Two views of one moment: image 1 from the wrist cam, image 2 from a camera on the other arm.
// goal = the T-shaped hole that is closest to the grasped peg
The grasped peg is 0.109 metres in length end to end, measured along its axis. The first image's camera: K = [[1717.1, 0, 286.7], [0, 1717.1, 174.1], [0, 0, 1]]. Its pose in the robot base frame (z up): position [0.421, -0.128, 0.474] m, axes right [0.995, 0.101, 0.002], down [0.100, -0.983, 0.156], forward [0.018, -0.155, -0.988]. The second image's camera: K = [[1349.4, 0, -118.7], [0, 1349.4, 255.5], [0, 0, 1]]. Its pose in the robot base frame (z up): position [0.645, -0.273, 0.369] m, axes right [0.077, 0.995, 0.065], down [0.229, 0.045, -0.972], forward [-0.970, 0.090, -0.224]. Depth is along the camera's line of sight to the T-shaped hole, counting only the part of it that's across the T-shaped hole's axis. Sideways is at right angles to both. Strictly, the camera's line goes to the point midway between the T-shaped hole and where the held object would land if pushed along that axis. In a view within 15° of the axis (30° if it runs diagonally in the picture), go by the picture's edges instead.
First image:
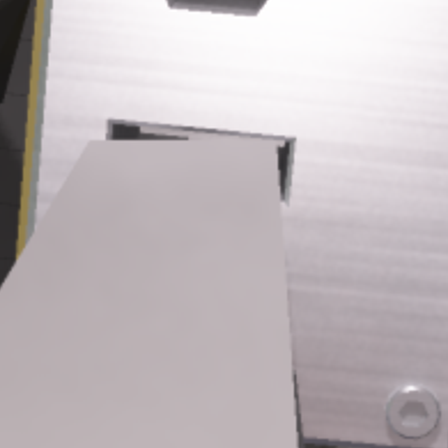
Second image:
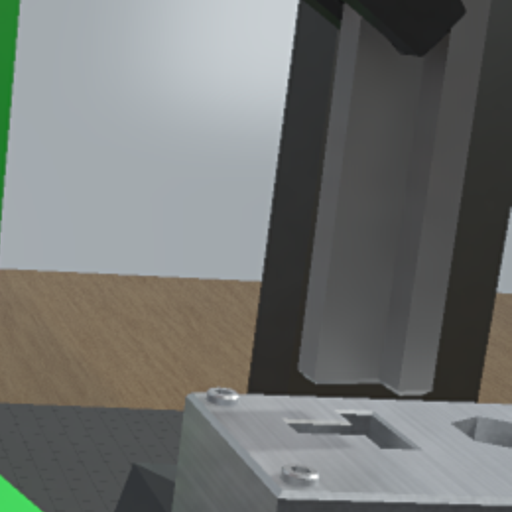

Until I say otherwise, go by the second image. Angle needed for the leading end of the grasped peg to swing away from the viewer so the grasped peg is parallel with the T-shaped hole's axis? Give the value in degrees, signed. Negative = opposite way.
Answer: -1

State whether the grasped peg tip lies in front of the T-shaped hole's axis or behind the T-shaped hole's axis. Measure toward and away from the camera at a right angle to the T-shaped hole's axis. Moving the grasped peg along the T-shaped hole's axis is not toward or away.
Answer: Behind

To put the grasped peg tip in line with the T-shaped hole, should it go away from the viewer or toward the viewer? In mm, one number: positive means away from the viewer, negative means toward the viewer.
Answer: -1

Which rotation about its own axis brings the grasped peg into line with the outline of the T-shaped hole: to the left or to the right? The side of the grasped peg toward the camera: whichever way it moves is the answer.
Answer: Left

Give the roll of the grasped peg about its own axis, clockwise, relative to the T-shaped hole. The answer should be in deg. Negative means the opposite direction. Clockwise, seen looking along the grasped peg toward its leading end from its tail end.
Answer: -6
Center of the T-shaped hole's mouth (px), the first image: (193, 220)
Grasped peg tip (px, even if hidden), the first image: (184, 229)
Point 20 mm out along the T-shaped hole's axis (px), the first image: (182, 257)
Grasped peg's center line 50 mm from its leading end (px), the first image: (157, 366)
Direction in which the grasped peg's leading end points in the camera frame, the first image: [-0.02, -0.18, 0.98]
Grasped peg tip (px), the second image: (353, 379)
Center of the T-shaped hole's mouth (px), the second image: (343, 427)
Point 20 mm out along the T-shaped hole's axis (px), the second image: (359, 324)
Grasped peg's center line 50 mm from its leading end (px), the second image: (390, 111)
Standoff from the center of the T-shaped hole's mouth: 9 mm
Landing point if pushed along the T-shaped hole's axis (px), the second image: (346, 426)
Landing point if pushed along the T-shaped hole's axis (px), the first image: (189, 213)
